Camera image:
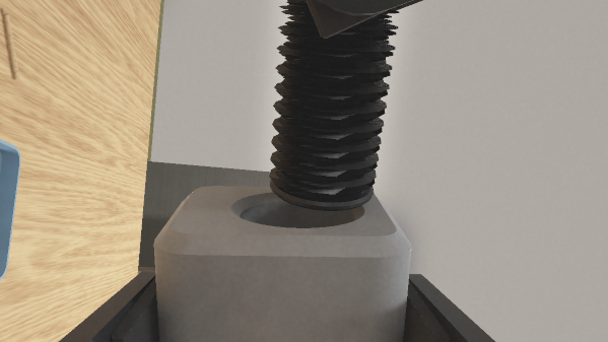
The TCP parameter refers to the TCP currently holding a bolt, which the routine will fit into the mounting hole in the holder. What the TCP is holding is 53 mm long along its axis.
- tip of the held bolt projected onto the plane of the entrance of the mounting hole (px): (320, 199)
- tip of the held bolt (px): (321, 190)
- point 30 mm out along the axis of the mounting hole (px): (302, 28)
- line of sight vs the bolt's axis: 68°
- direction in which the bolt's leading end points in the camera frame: [-0.08, 0.90, 0.43]
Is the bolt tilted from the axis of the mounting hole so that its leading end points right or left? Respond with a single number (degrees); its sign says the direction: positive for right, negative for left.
-3
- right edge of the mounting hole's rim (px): (355, 209)
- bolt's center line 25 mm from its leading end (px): (335, 52)
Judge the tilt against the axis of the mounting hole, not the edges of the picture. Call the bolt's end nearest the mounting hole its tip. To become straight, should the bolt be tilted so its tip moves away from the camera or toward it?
It should be tilted so its tip moves toward the camera.
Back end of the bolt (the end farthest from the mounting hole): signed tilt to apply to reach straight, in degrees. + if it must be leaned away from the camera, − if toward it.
9°
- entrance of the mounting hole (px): (298, 207)
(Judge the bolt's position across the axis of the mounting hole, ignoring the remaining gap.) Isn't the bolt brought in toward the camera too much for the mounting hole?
No
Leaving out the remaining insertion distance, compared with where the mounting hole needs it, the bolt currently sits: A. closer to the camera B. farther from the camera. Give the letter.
B
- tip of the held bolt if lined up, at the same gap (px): (298, 197)
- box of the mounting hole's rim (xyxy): [240, 193, 356, 225]
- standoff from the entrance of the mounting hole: 1.8 mm
